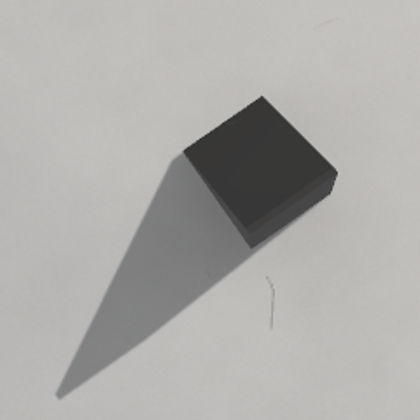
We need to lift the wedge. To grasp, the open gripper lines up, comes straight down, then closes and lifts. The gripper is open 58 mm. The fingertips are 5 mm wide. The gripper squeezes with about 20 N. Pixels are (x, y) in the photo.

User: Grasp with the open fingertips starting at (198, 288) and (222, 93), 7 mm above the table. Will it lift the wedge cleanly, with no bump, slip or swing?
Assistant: No.
